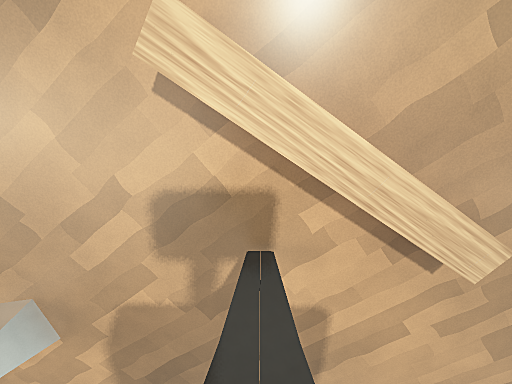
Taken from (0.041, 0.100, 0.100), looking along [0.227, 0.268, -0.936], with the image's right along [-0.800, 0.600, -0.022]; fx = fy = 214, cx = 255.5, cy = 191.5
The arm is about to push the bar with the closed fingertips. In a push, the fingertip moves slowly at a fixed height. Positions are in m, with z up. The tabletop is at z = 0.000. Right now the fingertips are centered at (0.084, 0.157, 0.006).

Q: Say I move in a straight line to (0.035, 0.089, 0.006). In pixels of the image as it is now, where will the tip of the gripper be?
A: (257, 78)

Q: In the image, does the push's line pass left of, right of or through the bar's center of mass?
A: Left of it

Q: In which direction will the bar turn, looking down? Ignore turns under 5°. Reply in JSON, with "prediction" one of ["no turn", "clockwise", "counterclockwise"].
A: {"prediction": "clockwise"}

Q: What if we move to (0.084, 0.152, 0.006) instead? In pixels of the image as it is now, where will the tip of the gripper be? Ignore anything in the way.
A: (254, 248)

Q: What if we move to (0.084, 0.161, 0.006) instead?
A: (264, 260)

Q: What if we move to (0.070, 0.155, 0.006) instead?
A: (279, 239)

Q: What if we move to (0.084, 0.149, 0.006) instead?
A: (252, 245)
